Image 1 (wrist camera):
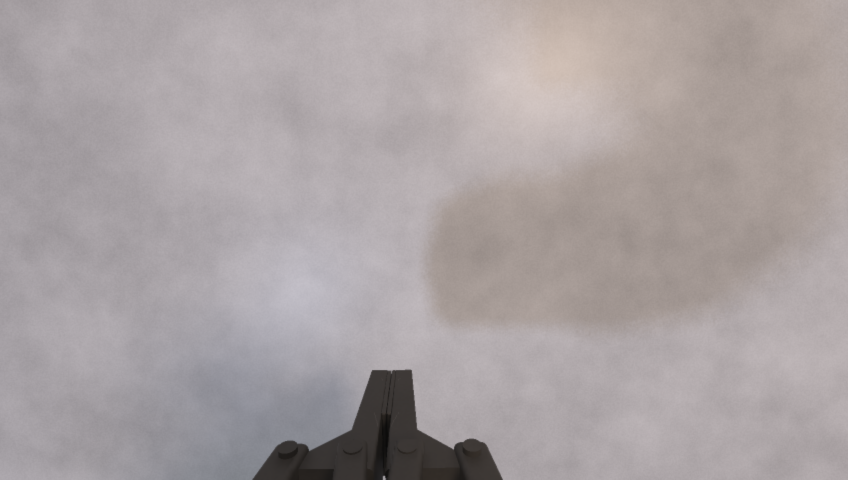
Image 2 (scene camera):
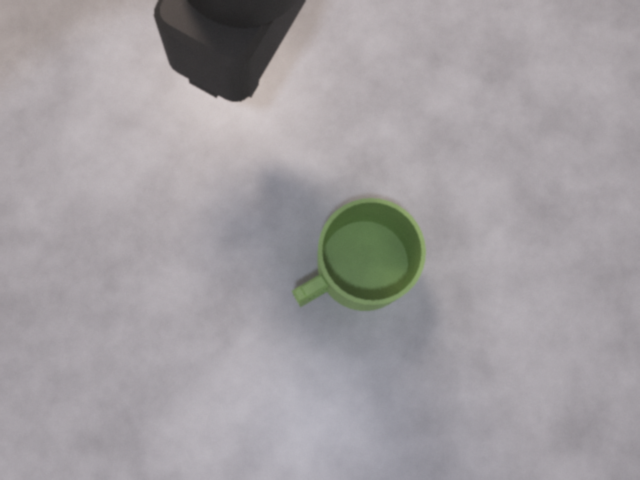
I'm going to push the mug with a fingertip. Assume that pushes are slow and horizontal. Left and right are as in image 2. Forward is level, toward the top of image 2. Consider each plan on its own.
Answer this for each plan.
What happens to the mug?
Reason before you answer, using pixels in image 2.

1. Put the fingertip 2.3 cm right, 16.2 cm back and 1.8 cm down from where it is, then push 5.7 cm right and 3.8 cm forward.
Center of mass: (361, 262)
Path: (271, 289) to (344, 240)
Looking along the push, its line passes 1.9 cm left of the center of mass.
Pushing on the left turns it clockwise.
Answer: It slides, and turns clockwise by about 20° (seen from above).

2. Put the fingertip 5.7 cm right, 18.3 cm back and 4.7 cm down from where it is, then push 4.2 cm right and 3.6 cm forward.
Center of mass: (361, 262)
Path: (315, 317) to (366, 274)
Looking along the push, its line passes 1.1 cm right of the center of mass.
Pushing on the right turns it counterclockwise.
Answer: It slides, and turns counterclockwise by about 25° (seen from above).

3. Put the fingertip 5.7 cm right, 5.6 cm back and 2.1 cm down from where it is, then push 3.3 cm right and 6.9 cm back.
Center of mass: (361, 262)
Path: (315, 161) to (357, 243)
Looking along the push, its line passes 0.1 cm right of the center of mass.
That leaves almost no lever to turn it.
Answer: It slides along with almost no turn.

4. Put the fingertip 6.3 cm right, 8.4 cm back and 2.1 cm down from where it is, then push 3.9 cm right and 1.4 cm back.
Center of mass: (361, 262)
Path: (322, 193) to (370, 210)
Looking along the push, its line passes 3.7 cm left of the center of mass.
Pushing on the left turns it clockwise.
Answer: It slides, and turns clockwise by about 30° (seen from above).

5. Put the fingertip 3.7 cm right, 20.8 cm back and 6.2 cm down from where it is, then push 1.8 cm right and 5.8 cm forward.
Center of mass: (361, 262)
Path: (291, 348) to (312, 280)
Looking along the push, its line passes 3.5 cm left of the center of mass.
Pushing on the left turns it clockwise.
Answer: It slides, and turns clockwise by about 25° (seen from above).

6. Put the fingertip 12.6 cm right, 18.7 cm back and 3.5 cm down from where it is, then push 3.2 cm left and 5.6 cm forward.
Center of mass: (361, 262)
Path: (400, 323) to (359, 254)
Looking along the push, its line passes 0.1 cm left of the center of mass.
That leaves almost no lever to turn it.
Answer: It slides along with almost no turn.
